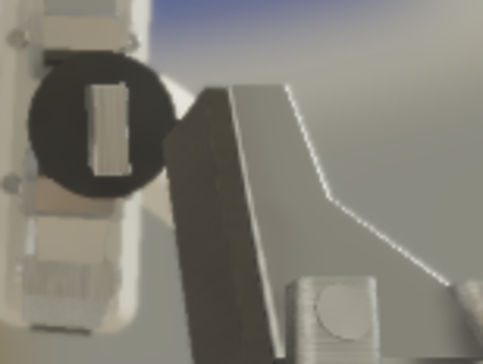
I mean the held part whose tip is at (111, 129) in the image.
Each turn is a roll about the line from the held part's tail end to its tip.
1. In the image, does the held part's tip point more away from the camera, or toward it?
toward
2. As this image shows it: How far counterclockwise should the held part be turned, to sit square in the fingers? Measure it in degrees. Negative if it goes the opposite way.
-5
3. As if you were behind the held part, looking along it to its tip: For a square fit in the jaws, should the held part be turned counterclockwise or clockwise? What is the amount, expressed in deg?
counterclockwise, 5 degrees
